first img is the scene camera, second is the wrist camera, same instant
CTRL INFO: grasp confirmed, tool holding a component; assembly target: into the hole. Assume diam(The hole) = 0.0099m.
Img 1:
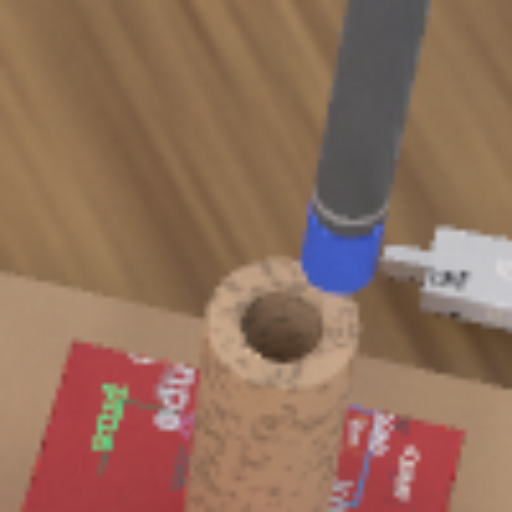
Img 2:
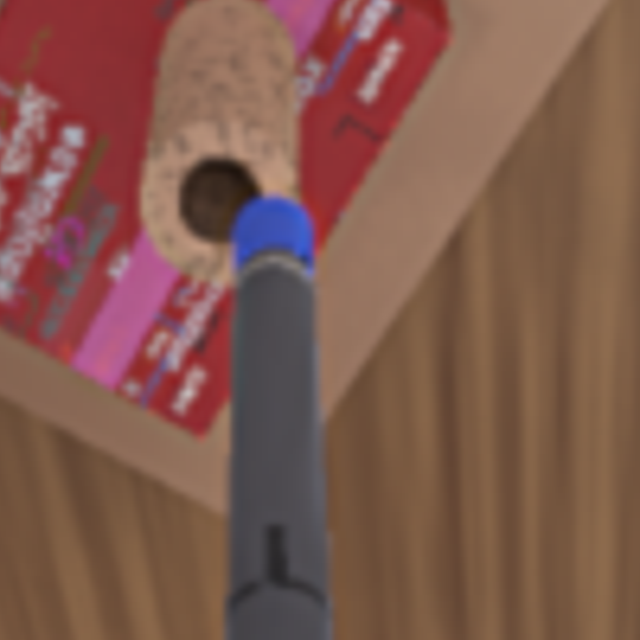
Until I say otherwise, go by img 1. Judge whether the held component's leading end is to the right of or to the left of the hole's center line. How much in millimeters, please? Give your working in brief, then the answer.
Leading end at [337, 266], hole at [282, 323]
Gap along the axis ≈ 8.9 mm
Pushed straight in, it lands at [330, 307]
Its miss has a component of 44.9 px right
Scale that way ≈ 8.49 px/mm
Offset = 44.9 / 8.49 = 5.3 mm
Final answer: right, 5.3 mm
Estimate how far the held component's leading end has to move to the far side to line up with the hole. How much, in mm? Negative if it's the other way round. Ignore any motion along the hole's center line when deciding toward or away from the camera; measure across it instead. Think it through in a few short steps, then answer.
Img 1: leading end at [337, 266], hole at [282, 323]
Img 2: leading end at [273, 232], hole at [220, 205]
Let g be the gap along the axis, d the offset away from img 1's camera, and s the offset to the right in img 1
s ≈ 5.3 mm
In img 1 it looks 7.4 mm out along the axis: 0.53 g + 0.85 d - 0.01 s = 7.4
In img 2 it looks 2.2 mm out along the axis: 0.37 g - 0.87 d + 0.32 s = 2.2
Solving: g = 8.9 mm, d = 3.2 mm
Final answer: -3.2
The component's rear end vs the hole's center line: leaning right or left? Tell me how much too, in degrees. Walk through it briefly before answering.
Leading end at [337, 266]
50 mm back along its center line: [385, 20]
If it were straight, that would be at [377, 13]
The difference has a component of 8.9 px right
At about 9.41 px/mm, that's 8.9 / 9.41 = 0.9 mm
Its rear end leans asin(0.9 / 50) = 1° that way, so its leading end points left
Final answer: right, 1°
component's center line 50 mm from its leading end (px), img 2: [276, 474]
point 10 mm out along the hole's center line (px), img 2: [217, 242]
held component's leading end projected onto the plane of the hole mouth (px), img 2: [273, 200]
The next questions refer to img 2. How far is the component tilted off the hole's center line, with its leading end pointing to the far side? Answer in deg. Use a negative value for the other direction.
-1
